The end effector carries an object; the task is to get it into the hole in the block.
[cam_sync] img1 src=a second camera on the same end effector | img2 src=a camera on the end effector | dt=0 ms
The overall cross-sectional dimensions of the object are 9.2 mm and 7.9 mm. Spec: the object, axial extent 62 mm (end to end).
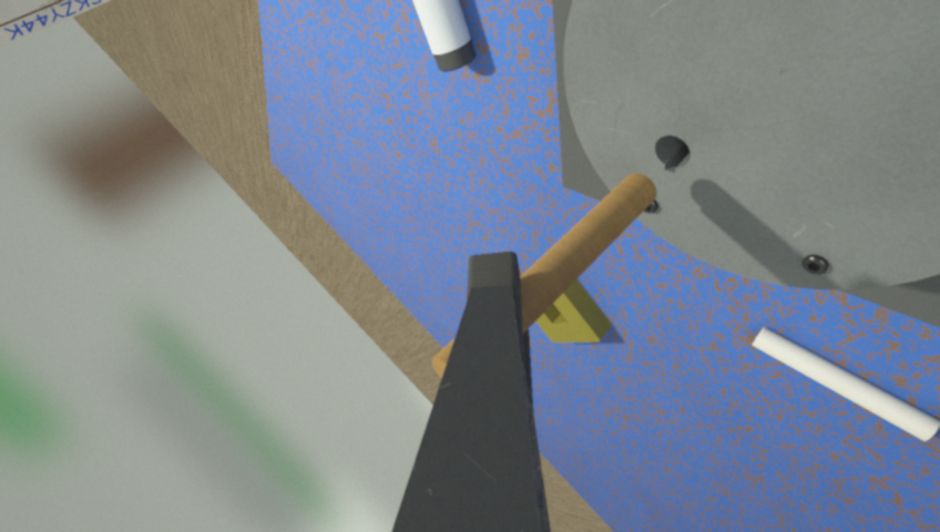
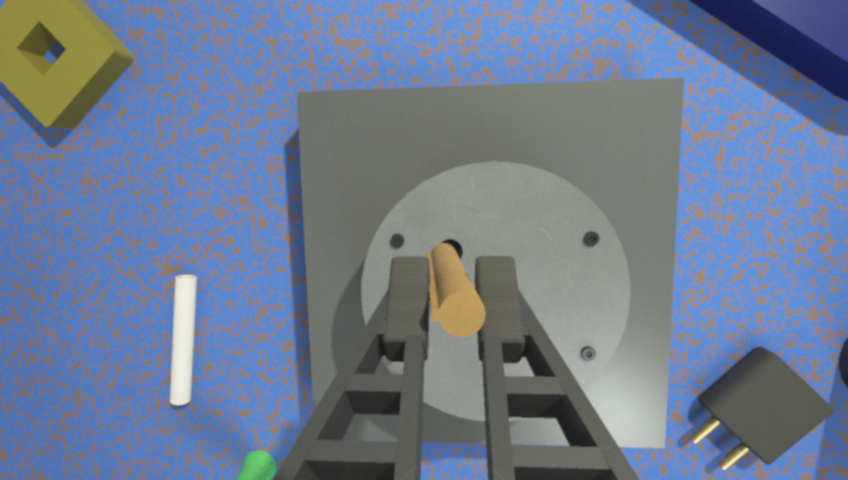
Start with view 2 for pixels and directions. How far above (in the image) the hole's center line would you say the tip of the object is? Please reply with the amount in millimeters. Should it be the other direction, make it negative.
0.6
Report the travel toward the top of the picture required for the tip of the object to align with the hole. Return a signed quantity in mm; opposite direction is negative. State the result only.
-0.6
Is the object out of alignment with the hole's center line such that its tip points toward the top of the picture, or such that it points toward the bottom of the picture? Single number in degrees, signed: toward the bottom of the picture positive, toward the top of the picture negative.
0
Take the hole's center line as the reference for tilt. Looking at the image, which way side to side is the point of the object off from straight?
Left
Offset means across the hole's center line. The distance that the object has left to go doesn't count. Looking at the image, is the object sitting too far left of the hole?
Yes
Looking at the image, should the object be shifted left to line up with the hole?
No
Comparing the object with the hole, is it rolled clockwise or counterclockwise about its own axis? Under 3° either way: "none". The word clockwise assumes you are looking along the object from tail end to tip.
none
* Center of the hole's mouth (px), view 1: (672, 151)
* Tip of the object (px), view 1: (640, 188)
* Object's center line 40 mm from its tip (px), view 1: (529, 297)
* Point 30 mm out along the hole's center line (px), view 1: (599, 229)
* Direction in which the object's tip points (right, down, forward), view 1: [0.68, -0.58, 0.46]
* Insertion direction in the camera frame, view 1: [0.67, -0.62, 0.41]
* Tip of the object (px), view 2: (443, 256)
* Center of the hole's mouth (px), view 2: (450, 251)
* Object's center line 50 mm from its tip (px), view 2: (456, 297)
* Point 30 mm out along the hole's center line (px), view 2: (449, 268)
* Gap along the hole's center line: 12.8 mm
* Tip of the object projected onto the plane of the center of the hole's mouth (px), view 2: (444, 249)
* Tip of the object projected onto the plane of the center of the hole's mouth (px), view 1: (668, 158)
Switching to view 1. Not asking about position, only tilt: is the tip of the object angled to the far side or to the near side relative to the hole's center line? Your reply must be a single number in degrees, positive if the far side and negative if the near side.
3
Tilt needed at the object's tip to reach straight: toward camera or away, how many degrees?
Toward, 3°
